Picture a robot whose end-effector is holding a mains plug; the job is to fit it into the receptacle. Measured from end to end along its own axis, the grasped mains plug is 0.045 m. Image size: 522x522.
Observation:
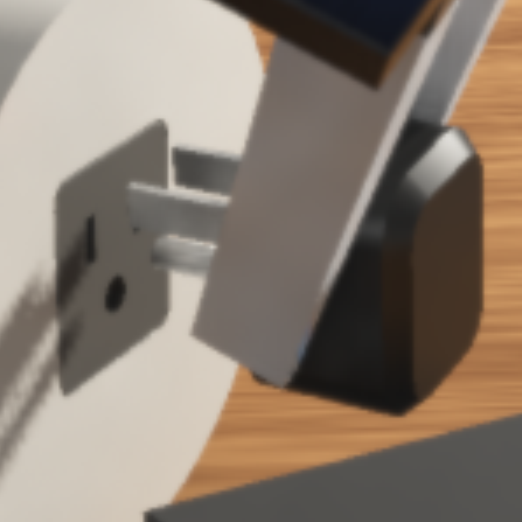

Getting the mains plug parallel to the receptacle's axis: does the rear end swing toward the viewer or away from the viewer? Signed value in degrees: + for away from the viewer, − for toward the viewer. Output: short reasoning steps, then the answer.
If it were straight, the mains plug would be seen about 62° from end-on
It's seen about 63° from end-on
Its rear end leans 63 - 62 = 1° away from the viewer, so its tip points toward the viewer
So: -1
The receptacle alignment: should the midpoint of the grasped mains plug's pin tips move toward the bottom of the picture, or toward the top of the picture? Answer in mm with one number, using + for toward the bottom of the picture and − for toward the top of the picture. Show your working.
Tip at [154, 215], receptacle at [114, 257]
Gap along the axis ≈ 5.5 mm
Pushed straight in, it lands at [120, 208]
Its miss has a component of 49.3 px toward the top of the picture
Scale that way ≈ 7.01 px/mm
Offset = 49.3 / 7.01 = 7.0 mm
So: 7.0
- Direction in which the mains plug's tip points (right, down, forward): [-0.84, -0.23, 0.50]
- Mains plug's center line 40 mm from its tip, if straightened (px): [411, 269]
